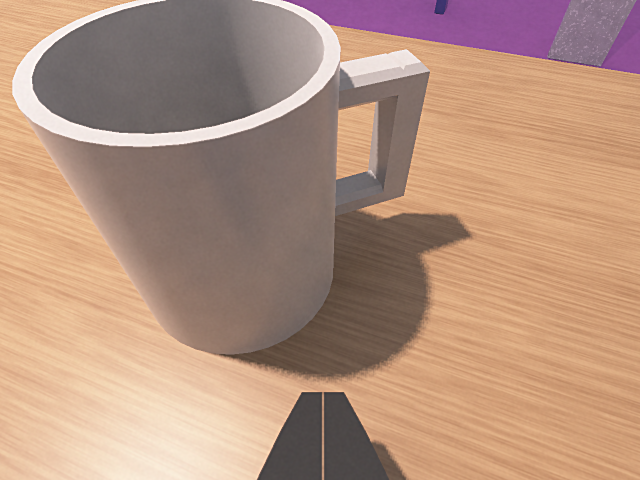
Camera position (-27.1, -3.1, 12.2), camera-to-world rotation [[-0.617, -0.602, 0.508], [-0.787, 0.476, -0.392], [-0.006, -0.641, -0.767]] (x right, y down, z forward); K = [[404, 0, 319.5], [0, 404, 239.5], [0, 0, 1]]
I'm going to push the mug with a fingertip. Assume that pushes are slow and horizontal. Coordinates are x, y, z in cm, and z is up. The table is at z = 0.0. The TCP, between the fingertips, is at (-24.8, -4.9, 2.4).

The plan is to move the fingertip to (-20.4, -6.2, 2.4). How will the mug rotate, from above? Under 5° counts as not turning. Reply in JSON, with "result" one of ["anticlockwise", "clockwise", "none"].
{"result": "none"}

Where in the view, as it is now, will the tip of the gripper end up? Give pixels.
(266, 263)

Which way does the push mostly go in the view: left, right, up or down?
up

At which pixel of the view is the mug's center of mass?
(244, 194)
